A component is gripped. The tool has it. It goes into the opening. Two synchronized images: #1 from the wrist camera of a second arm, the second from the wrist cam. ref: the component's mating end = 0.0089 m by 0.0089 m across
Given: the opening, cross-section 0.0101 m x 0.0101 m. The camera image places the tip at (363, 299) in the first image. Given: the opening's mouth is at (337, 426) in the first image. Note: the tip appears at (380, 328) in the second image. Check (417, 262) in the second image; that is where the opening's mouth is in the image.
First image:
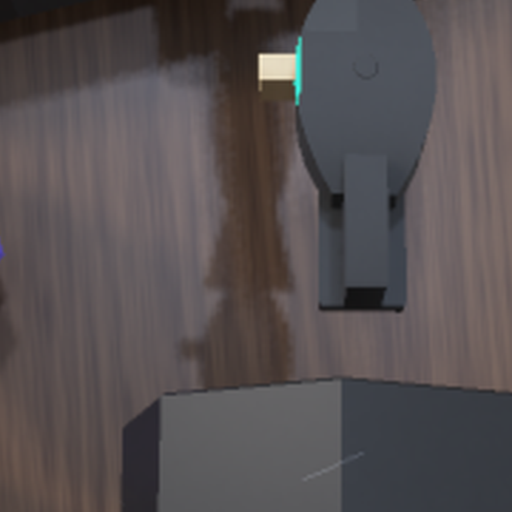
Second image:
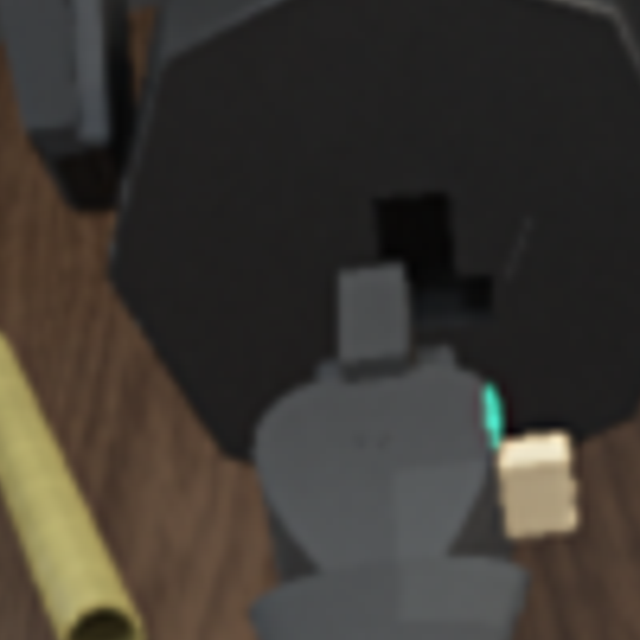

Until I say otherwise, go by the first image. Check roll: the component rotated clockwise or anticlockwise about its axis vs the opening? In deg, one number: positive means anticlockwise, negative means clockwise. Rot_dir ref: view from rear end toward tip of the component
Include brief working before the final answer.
Across its tip, its midline runs from (321, 299) to (406, 300)
Matched to the opening, that would run from (321, 300) to (406, 299)
So it's rolled about 2° anticlockwise
Final answer: 2
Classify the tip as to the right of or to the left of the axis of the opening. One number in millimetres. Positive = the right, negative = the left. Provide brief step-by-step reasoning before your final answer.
Tip at (363, 299), opening at (337, 426)
Gap along the axis ≈ 12.5 mm
Pushed straight in, it lands at (364, 424)
Its miss has a component of 27.0 px to the right
Scale that way ≈ 10.23 px/mm
Offset = 27.0 / 10.23 = 2.6 mm
Final answer: 2.6
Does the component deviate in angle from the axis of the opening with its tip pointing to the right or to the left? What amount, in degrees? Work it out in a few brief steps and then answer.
Tip at (363, 299)
20 mm back along its center line: (363, 109)
If it were straight, that would be at (363, 109)
The difference has a component of 0.0 px to the right
At about 9.85 px/mm, that's 0.0 / 9.85 = 0.0 mm
Its rear end leans asin(0.0 / 20) = 0° that way
Final answer: 0 degrees
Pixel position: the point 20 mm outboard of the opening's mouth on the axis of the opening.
(337, 231)
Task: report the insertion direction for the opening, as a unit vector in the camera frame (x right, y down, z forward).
[-0.01, 0.99, -0.15]
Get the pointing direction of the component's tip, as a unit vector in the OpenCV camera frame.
[-0.01, 0.99, -0.15]
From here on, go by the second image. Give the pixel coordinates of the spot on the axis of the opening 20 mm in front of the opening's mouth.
(425, 394)
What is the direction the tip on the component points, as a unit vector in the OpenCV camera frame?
[-0.02, -0.56, 0.83]
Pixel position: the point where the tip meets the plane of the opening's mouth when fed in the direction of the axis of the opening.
(377, 249)
